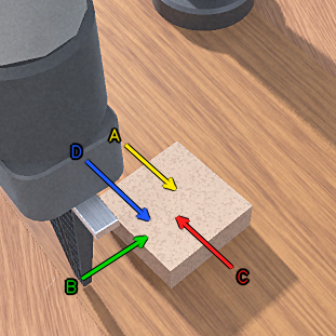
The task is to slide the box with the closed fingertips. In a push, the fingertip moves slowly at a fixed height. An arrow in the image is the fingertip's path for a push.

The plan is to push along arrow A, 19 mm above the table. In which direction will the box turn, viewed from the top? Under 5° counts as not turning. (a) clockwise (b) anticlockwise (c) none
a
